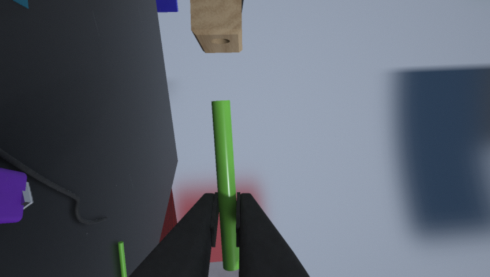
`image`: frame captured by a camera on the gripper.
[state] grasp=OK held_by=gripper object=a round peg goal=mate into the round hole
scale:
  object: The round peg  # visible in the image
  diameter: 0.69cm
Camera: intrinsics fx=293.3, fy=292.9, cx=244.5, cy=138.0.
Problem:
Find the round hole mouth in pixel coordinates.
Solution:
[220, 41]
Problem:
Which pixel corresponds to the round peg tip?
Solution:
[220, 100]
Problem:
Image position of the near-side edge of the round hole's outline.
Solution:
[220, 38]
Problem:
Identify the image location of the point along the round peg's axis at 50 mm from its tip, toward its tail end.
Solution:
[229, 230]
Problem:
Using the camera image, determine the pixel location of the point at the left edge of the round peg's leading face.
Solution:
[211, 101]
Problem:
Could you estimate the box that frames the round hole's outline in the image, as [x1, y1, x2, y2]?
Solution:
[210, 38, 229, 43]
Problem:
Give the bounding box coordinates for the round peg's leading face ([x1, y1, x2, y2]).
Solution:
[211, 100, 229, 101]
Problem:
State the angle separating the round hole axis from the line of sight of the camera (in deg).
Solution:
75°
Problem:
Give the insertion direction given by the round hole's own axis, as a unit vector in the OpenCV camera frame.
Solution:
[-0.02, -1.00, -0.05]
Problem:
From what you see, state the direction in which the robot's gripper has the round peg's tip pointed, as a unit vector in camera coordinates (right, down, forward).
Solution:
[-0.06, -0.99, -0.10]
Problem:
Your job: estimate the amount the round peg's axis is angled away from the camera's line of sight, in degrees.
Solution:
88°
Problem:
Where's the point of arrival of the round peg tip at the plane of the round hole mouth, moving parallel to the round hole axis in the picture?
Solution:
[219, 39]
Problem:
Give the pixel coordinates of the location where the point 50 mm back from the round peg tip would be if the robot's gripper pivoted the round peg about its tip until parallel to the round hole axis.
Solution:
[223, 233]
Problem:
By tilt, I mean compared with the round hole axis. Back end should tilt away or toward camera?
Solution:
toward
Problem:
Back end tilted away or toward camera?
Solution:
away
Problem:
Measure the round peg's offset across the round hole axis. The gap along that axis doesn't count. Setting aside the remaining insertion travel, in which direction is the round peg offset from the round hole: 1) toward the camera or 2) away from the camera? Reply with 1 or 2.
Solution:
1
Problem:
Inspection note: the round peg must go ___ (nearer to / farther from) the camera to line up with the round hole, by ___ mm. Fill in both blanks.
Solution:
Farther from, 2.9 mm
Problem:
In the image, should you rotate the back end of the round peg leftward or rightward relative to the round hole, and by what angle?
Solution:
Leftward, 3°
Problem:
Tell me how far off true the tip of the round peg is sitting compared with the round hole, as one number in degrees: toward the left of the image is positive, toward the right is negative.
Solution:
3°
